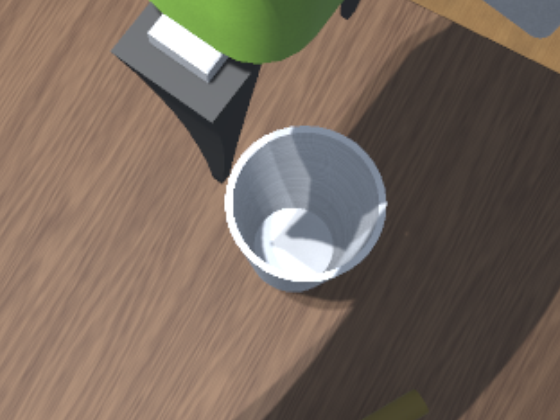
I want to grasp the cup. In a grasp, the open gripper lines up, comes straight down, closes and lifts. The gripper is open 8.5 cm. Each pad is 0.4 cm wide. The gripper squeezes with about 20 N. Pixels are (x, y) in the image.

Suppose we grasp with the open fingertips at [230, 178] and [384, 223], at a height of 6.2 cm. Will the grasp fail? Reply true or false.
false
